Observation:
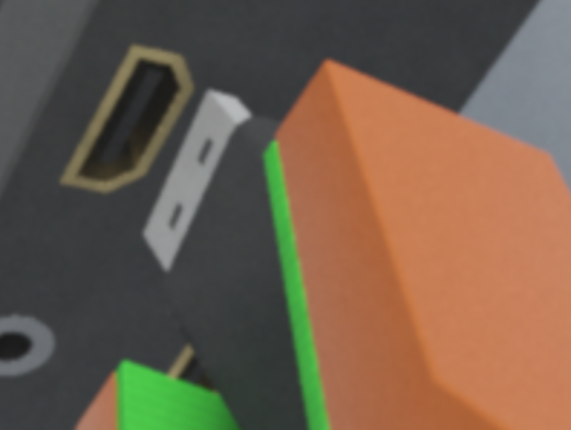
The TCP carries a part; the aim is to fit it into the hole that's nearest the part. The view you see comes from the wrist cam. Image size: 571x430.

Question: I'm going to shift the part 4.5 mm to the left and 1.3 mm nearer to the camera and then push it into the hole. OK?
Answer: Not yet. Tilt the part's tail end 11 degrees to the left and 15 degrees further from the camera, pivoting on its tip. Roll it 4 degrees anticlockwise, as seen from its tail end. Then make that move, and guide it straight in.
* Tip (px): [197, 168]
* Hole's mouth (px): [132, 124]
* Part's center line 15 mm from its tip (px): [260, 252]
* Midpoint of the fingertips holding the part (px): [297, 301]
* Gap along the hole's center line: 5.9 mm
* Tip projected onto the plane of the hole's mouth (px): [184, 122]
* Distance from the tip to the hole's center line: 4.7 mm
